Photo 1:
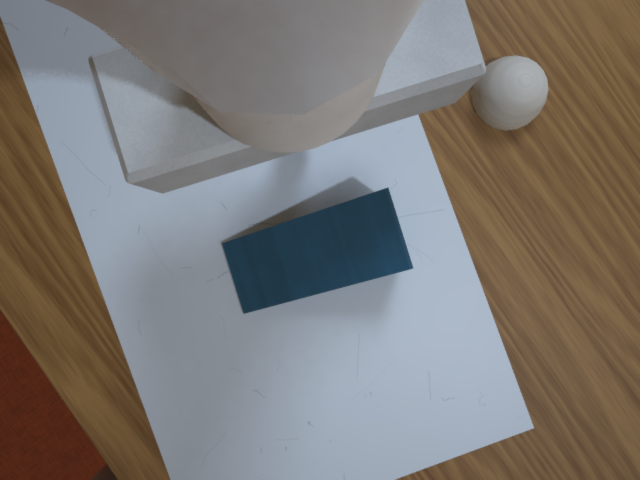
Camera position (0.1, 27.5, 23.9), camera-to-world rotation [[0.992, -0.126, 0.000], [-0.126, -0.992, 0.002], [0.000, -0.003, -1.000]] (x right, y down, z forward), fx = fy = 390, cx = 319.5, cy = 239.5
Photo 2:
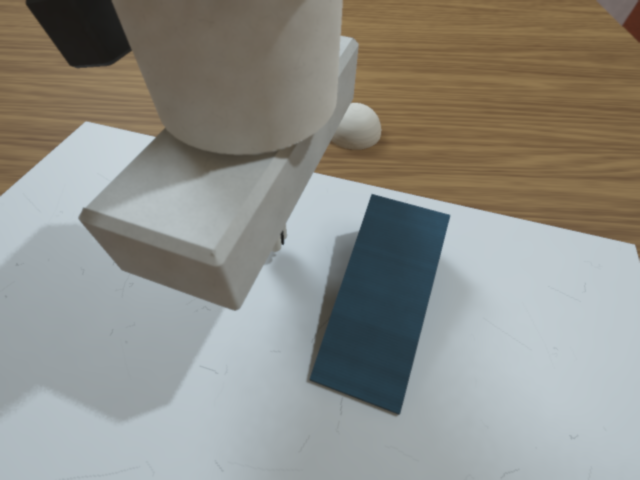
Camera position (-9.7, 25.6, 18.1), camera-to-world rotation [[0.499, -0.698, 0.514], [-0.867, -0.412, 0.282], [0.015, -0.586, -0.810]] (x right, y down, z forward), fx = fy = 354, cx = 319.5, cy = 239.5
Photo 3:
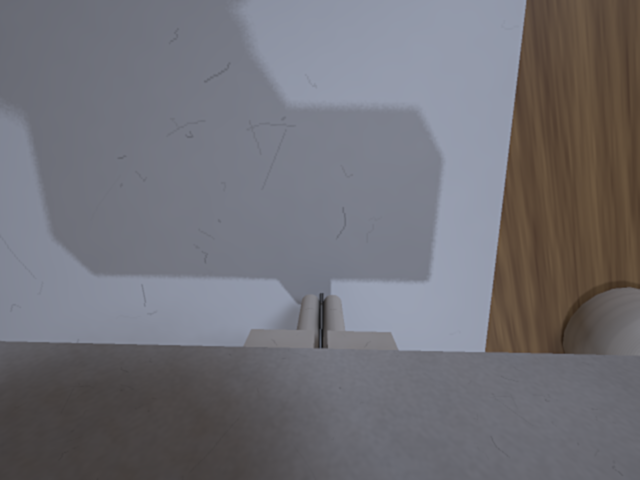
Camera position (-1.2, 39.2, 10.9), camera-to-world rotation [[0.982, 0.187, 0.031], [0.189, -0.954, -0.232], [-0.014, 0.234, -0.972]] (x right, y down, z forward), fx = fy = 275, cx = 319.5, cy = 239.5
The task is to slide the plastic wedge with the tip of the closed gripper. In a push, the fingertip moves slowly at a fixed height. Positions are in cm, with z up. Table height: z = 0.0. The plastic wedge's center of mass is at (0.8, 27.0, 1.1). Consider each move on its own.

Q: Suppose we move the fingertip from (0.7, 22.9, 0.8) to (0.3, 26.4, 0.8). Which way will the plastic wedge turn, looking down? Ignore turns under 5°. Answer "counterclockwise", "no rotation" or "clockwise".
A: clockwise

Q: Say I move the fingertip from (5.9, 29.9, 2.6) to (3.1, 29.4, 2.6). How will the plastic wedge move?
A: It slides, and turns counterclockwise by about 10° (seen from above).

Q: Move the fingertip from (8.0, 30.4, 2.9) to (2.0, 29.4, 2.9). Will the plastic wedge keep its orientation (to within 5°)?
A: No

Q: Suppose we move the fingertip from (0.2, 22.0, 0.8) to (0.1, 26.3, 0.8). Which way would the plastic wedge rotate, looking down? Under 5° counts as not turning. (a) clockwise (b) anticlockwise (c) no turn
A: a

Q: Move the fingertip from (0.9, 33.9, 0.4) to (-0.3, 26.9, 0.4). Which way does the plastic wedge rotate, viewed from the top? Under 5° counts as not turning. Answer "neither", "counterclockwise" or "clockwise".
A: counterclockwise

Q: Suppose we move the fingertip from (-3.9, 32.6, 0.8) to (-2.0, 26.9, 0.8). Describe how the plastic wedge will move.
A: It slides, and turns counterclockwise by about 25° (seen from above).
